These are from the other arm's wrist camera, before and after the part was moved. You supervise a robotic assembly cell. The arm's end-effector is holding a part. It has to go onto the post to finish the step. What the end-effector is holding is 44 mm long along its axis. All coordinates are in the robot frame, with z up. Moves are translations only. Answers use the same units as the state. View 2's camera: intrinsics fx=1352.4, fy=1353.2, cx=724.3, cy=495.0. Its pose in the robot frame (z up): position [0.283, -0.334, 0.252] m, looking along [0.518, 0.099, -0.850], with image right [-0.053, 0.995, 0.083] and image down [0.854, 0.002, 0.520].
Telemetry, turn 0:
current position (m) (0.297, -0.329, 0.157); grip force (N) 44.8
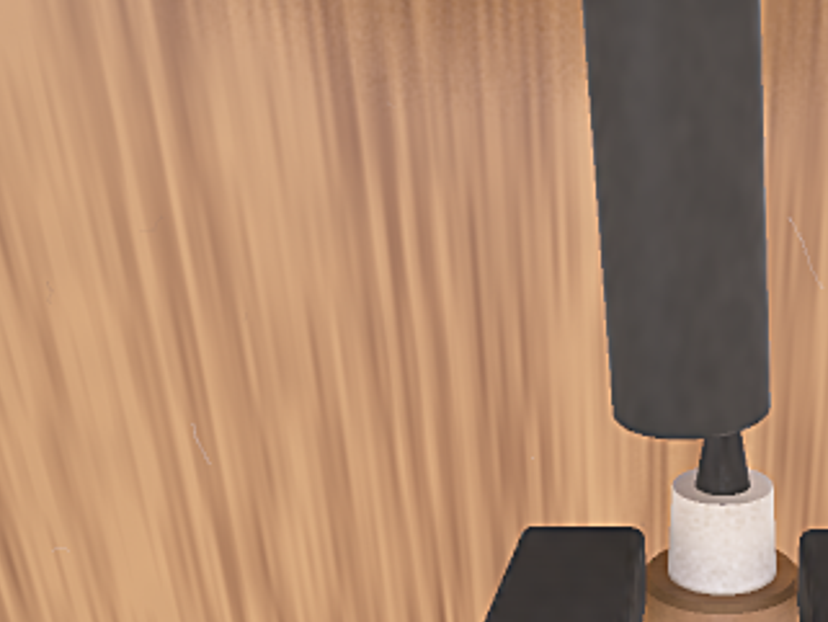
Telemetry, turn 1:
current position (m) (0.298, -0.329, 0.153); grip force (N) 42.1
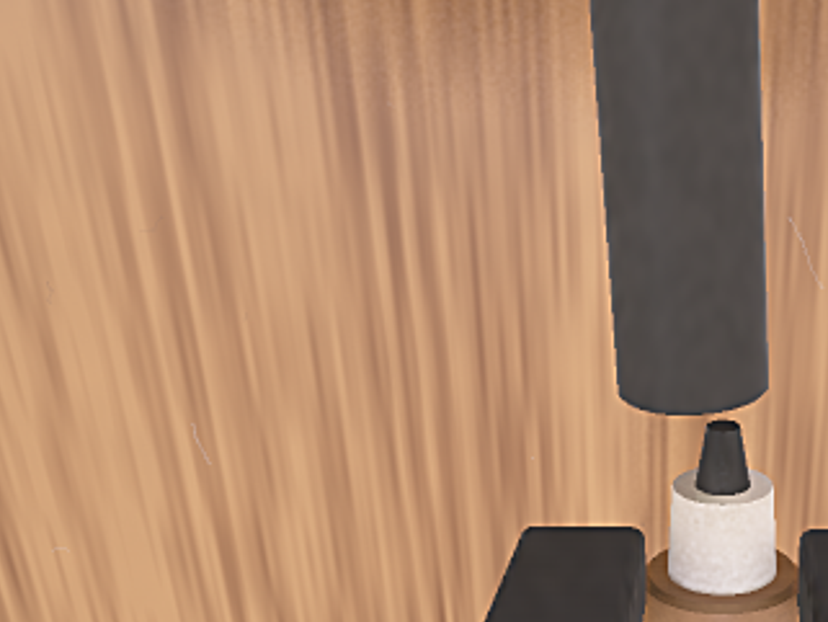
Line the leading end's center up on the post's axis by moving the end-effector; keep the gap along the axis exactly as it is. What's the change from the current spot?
(0.000, 0.002, -0.001)

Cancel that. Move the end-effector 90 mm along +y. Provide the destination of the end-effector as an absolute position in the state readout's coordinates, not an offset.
(0.298, -0.239, 0.153)
